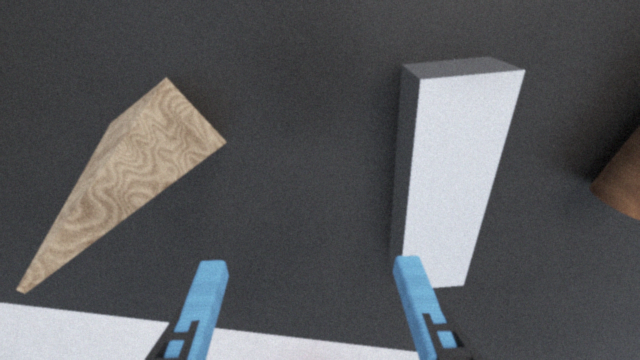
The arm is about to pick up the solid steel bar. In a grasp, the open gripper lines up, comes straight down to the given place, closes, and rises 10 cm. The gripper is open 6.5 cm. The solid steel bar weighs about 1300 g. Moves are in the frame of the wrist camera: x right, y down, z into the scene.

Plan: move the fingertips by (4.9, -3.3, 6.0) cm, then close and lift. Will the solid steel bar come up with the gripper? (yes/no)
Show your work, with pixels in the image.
Open fingertips: (341, 181) and (450, 179)
Their height above the table: 0.5 cm
Way in: a finger hits the solid steel bar at (485, 195).
Answer: no
